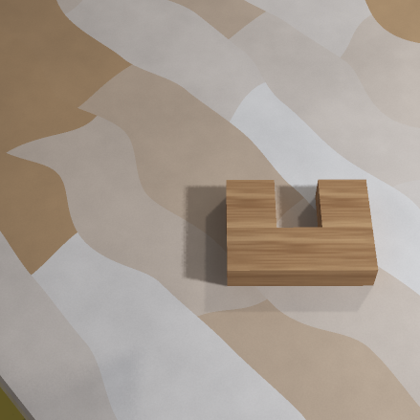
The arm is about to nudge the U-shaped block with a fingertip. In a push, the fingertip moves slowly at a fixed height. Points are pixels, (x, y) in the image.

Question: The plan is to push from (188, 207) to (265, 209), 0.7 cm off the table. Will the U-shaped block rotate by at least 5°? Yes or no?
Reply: Yes
